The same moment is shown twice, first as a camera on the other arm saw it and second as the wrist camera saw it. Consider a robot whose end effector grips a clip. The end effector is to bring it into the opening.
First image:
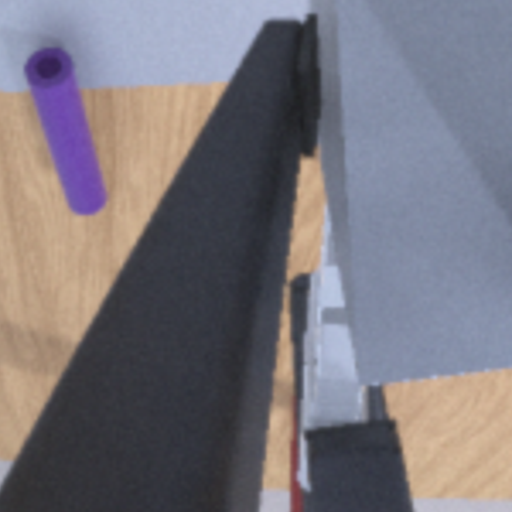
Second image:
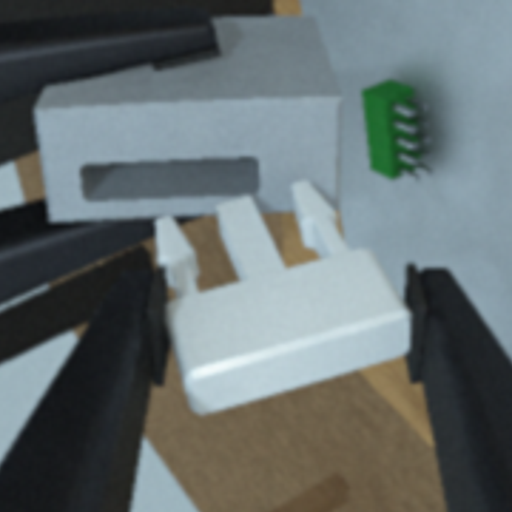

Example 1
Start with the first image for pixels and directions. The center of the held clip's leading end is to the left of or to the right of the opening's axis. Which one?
left
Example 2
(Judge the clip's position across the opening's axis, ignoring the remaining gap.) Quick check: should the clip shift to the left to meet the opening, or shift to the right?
It should shift to the right.
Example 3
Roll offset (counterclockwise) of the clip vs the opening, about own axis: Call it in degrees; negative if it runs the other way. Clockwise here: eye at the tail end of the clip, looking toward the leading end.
6.9
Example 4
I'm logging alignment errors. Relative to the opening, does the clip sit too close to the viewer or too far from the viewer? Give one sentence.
It sits too far from the viewer.
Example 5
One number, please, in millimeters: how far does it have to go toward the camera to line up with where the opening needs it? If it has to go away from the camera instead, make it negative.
+12.4 mm
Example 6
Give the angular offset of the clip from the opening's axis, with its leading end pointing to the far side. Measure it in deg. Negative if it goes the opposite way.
-12.4
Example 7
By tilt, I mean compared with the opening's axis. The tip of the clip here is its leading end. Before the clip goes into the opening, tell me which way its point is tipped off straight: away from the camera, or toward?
Toward
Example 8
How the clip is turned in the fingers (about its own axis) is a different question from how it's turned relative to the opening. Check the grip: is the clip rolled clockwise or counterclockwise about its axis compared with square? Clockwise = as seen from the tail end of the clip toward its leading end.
counterclockwise
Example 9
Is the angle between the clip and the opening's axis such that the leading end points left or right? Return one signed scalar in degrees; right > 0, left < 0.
7.2
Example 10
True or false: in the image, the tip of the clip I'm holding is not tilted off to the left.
True
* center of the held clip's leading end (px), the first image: [348, 249]
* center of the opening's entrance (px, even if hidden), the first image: [400, 271]
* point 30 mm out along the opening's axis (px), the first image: [405, 413]
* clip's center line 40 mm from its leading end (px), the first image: [332, 389]
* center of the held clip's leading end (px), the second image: [235, 214]
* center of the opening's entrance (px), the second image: [169, 179]
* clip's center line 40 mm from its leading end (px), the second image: [293, 342]
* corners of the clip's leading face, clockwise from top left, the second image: [154, 219], [308, 179], [311, 210], [162, 250]
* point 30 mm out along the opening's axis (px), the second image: [162, 254]
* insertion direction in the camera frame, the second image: [-0.07, -0.55, 0.84]
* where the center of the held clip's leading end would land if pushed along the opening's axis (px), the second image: [234, 205]
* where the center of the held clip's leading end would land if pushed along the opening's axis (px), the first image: [347, 229]
